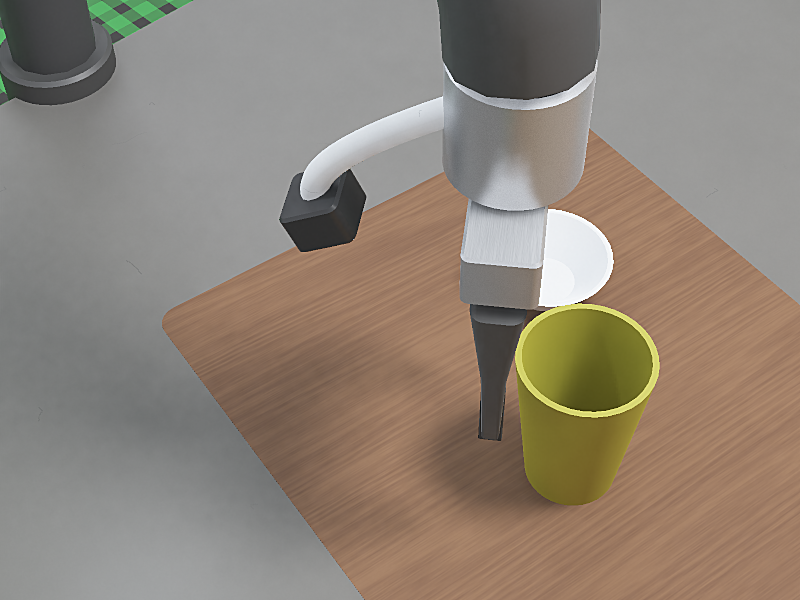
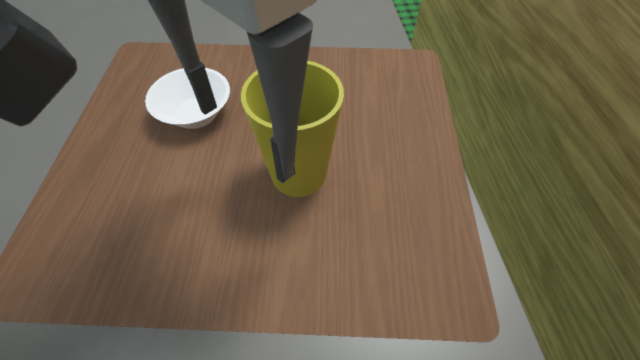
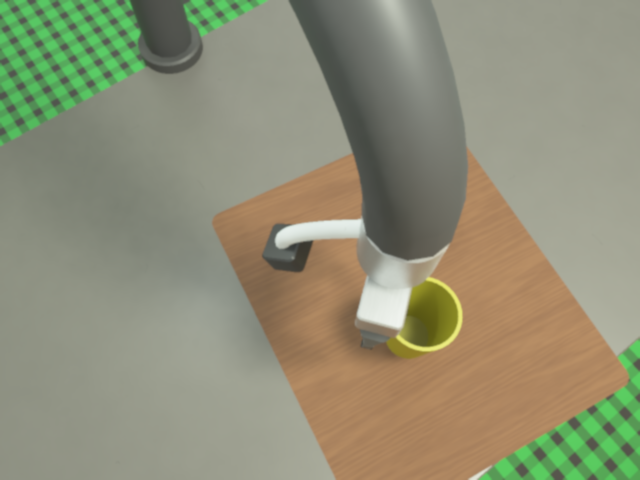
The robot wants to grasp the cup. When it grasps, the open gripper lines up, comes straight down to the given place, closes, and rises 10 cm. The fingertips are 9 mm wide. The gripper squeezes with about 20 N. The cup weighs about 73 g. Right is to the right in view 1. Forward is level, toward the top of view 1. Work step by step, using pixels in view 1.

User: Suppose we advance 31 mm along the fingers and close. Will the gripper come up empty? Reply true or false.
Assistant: Open fingertips: (488, 462) and (501, 343)
Their height above the table: 56 mm
Way in: clear.
Between the pads: nothing. They close 4 mm to the side of it.
Answer: true
